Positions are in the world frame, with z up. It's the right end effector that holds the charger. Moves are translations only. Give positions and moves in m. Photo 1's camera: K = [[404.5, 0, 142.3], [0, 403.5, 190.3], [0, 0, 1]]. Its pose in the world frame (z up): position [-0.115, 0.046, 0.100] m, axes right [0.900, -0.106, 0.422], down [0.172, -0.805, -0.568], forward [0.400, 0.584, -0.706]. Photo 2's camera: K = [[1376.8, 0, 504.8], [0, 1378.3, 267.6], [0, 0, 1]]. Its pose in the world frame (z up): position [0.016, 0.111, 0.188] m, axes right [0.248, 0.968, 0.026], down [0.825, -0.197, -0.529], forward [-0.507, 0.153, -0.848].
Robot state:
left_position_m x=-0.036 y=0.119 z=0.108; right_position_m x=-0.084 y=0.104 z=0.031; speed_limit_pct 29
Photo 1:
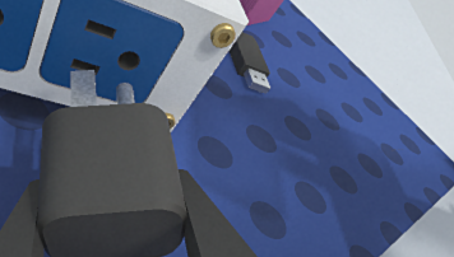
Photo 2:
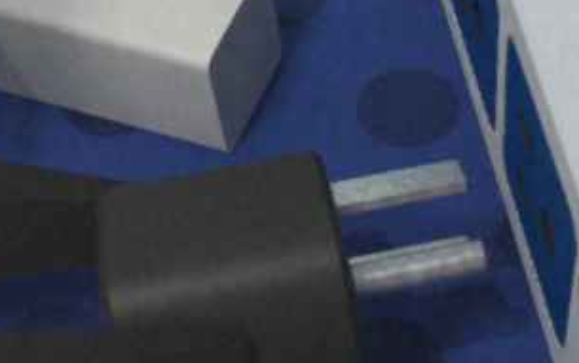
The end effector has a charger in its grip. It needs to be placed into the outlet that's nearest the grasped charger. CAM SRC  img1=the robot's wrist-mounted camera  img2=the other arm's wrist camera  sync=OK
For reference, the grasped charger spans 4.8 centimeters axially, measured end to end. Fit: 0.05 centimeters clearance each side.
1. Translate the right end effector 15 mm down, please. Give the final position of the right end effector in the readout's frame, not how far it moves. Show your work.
Now at x=-0.084 y=0.104 z=0.031
Move by x=0.000 y=0.000 z=-0.015
x: -0.084 + 0.000 = -0.084
y: 0.104 + 0.000 = 0.104
z: 0.031 - 0.015 = 0.016
Final answer: x=-0.084 y=0.104 z=0.016
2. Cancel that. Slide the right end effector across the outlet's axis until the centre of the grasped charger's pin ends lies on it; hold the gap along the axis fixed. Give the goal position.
x=-0.084 y=0.104 z=0.037
